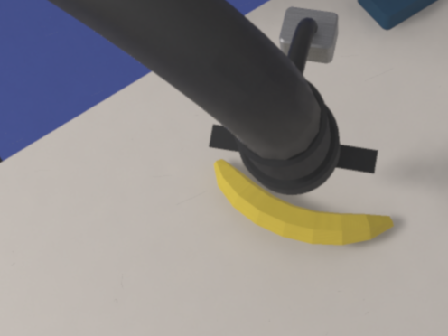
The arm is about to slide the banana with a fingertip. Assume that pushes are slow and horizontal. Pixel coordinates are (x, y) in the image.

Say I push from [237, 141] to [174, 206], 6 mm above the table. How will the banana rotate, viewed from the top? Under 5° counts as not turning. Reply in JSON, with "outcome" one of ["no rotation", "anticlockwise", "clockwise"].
{"outcome": "anticlockwise"}
